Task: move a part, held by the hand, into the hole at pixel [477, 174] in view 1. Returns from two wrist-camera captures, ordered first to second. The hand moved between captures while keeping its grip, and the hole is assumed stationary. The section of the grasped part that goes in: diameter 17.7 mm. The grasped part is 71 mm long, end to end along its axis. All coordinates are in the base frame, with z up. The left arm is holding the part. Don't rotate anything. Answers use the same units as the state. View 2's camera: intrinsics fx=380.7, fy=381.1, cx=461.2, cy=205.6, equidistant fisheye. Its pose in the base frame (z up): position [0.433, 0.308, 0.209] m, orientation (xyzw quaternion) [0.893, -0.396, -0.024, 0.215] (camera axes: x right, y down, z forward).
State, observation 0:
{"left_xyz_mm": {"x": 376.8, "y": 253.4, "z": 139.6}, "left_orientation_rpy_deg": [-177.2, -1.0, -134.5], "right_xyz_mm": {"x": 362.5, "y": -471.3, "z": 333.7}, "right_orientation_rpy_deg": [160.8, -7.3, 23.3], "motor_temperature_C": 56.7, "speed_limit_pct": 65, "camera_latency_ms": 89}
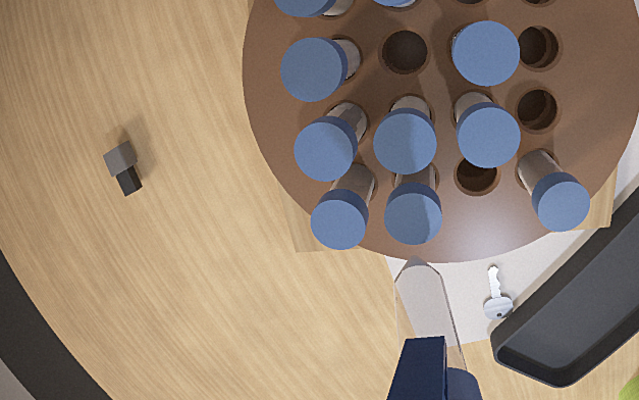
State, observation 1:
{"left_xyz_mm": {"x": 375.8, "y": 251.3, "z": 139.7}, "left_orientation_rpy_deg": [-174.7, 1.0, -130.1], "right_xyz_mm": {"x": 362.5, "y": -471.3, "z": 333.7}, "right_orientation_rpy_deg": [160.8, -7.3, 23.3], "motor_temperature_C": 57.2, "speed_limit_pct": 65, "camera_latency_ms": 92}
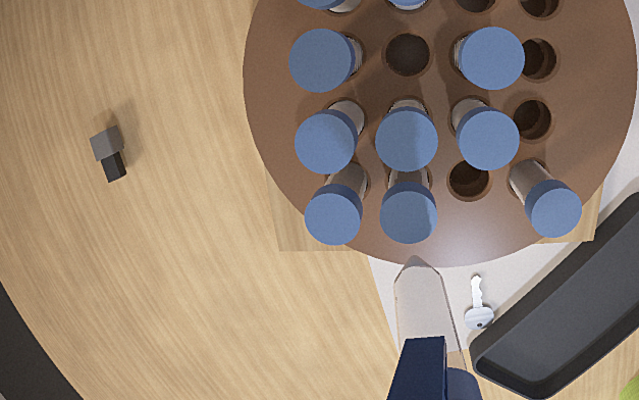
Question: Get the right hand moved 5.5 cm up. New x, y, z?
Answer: {"x": 362.5, "y": -471.3, "z": 388.7}
